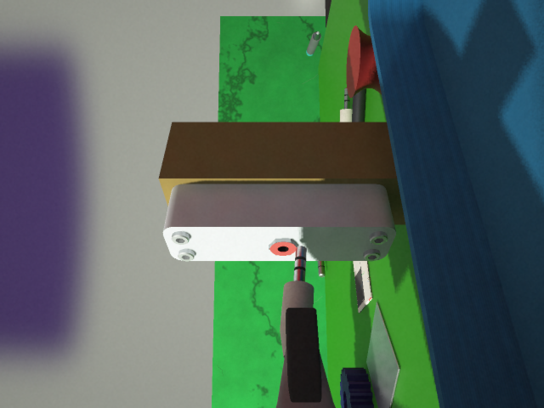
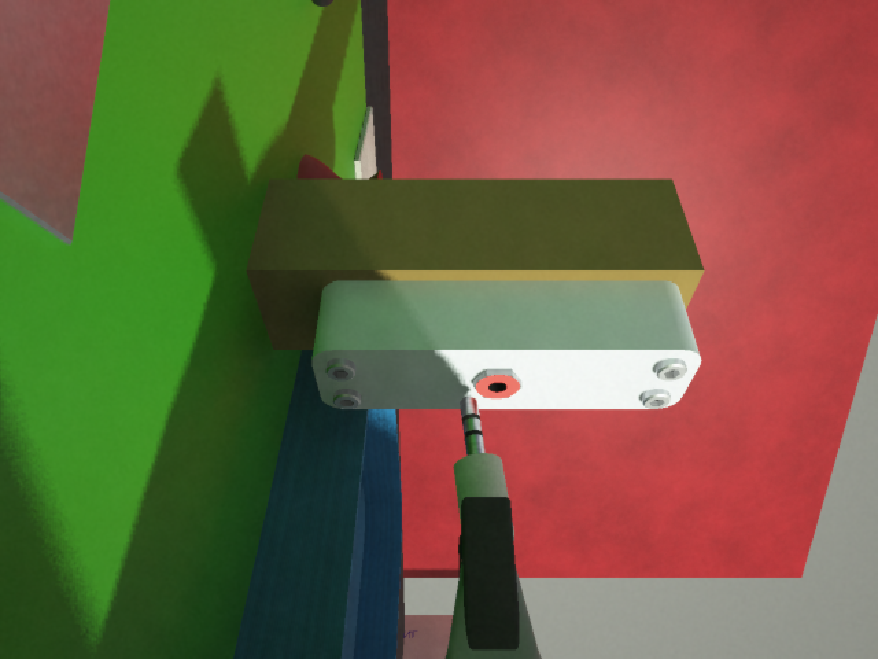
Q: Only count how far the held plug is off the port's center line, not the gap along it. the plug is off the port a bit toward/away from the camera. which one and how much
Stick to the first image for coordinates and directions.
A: toward, 2.3 mm

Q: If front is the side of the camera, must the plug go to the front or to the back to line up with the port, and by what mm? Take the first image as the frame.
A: To the back, 2.3 mm.

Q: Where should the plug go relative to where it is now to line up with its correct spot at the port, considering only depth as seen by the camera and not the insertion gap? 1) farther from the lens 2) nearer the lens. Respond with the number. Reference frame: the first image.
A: 1

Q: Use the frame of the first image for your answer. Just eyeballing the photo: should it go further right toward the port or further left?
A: It should go further left.

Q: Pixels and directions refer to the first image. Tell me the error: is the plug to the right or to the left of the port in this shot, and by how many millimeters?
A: To the right, 5.9 millimeters

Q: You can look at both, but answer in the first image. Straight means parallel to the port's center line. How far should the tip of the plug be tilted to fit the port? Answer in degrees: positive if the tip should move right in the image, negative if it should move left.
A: -6°

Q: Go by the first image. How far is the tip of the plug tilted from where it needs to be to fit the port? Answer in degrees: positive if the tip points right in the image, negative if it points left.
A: +6°
